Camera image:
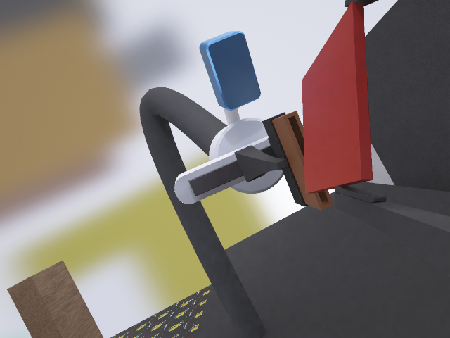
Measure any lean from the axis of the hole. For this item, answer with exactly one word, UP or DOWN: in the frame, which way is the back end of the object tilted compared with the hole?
UP
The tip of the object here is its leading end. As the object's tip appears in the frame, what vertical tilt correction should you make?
Tip tilted up
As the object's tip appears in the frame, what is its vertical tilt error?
Tip tilted down
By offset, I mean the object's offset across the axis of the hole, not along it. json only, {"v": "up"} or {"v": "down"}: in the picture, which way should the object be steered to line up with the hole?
{"v": "down"}
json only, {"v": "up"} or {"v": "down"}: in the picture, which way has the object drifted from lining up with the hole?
{"v": "up"}
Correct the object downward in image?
Yes
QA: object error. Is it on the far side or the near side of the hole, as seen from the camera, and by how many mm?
Near side, 12.9 mm
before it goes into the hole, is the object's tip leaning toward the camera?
no
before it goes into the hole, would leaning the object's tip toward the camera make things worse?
no
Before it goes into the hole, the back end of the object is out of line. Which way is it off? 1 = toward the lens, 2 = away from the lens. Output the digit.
1
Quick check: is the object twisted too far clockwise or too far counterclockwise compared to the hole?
clockwise
